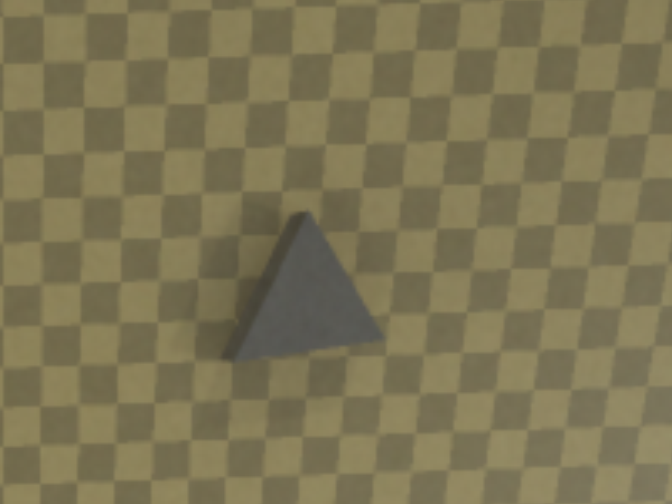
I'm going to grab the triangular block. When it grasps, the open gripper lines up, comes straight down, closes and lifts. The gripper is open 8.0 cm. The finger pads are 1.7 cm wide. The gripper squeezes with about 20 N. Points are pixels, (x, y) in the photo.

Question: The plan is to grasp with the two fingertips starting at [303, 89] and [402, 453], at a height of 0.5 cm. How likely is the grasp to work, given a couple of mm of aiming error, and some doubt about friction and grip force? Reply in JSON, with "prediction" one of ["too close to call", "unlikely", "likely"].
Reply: {"prediction": "too close to call"}
